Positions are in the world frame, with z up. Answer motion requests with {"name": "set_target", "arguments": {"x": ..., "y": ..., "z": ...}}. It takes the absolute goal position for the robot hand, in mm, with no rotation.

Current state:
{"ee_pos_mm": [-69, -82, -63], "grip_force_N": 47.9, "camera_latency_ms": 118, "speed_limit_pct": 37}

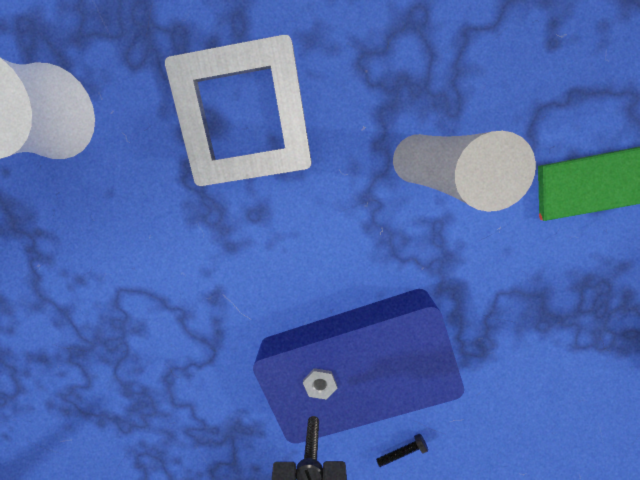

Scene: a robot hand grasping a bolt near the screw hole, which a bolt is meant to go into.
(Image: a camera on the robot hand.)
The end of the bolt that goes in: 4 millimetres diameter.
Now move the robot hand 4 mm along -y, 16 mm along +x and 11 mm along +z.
{"name": "set_target", "arguments": {"x": -53, "y": -86, "z": -52}}
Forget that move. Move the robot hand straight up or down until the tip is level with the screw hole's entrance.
{"name": "set_target", "arguments": {"x": -69, "y": -82, "z": -77}}
